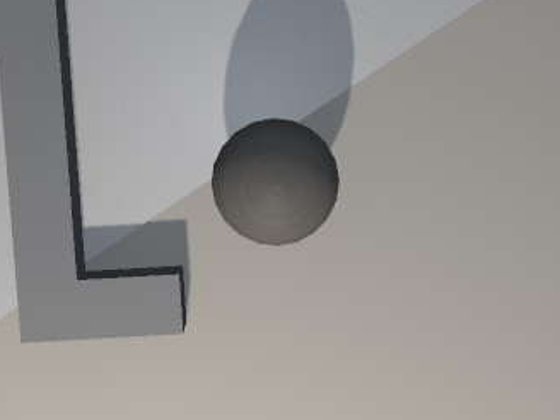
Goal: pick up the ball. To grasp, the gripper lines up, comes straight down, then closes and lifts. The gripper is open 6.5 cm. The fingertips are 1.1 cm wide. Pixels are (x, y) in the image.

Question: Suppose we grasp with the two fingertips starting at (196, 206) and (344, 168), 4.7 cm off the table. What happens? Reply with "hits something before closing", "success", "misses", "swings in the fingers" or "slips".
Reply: slips
